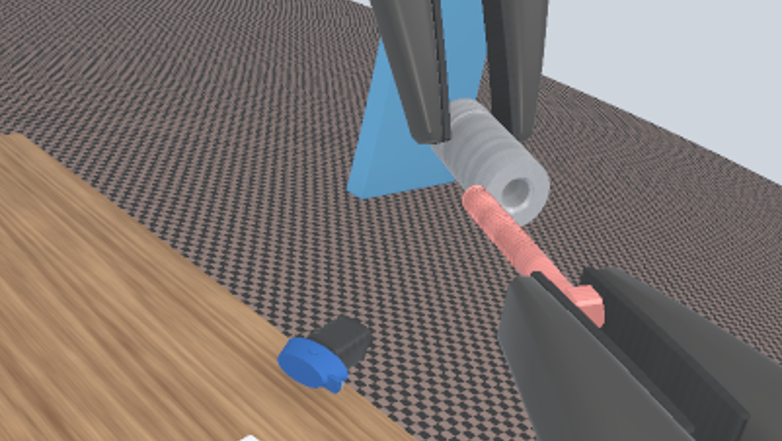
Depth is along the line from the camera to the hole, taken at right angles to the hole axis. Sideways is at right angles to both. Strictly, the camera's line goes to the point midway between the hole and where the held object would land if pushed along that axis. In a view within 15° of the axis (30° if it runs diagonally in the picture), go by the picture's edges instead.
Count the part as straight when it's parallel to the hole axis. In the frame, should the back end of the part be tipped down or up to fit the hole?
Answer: down
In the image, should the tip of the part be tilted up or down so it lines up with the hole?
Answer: up
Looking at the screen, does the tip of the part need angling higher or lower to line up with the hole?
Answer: Higher
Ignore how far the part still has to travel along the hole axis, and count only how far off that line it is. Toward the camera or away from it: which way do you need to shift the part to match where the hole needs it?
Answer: Away
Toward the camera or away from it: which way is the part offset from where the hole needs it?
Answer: Toward
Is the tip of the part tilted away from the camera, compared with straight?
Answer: No
